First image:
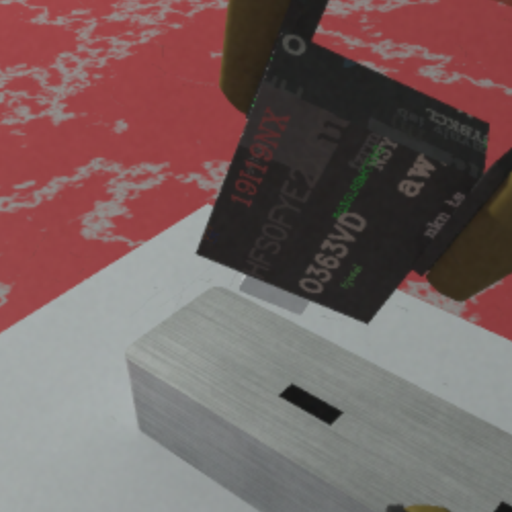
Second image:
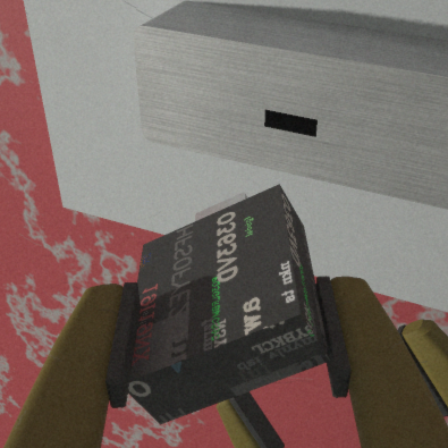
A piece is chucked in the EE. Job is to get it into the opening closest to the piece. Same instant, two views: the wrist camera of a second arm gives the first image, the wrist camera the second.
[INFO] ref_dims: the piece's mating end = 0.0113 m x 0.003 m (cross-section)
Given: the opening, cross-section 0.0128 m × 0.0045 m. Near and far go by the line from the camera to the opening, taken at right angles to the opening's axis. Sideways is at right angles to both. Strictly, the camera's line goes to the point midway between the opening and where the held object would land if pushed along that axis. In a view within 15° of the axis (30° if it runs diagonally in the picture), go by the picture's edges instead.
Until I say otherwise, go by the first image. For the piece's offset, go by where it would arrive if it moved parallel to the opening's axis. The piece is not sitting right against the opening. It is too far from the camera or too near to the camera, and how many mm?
Too near to the camera, by 2.7 mm.
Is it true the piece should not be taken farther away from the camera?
No
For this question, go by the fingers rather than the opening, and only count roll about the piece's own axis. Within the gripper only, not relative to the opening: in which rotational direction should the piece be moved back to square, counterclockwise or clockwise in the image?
Clockwise
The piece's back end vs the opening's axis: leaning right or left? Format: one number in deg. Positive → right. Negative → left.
19.4
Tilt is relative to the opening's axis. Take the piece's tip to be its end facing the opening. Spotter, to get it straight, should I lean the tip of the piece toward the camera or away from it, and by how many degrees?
Toward the camera, 15.0°
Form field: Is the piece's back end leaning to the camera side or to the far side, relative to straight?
The back end leans 15.0° to the camera side.
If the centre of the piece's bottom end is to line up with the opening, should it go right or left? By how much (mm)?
7.6 mm right
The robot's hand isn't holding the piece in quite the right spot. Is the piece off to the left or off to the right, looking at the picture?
It's off to the left.
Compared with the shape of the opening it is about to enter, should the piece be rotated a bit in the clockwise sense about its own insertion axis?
Yes
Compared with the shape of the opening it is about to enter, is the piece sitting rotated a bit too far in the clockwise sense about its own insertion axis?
No
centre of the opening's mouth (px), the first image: [310, 403]
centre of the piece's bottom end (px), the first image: [271, 296]
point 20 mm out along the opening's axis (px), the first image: [315, 325]
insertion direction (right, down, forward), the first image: [0.02, 0.70, 0.72]
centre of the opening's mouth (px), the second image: [290, 123]
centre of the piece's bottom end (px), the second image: [223, 207]
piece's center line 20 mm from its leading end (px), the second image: [224, 273]
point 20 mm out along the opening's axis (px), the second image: [259, 164]
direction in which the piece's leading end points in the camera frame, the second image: [-0.07, -0.56, 0.83]
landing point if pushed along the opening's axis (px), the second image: [271, 144]
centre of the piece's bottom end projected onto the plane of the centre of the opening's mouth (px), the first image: [271, 412]
